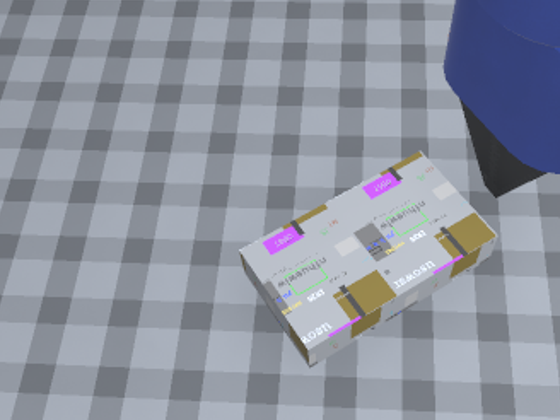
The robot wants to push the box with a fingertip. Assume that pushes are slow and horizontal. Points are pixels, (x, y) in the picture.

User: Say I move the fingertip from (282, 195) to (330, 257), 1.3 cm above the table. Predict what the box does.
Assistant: It slides, and turns counterclockwise by about 20° (seen from above).
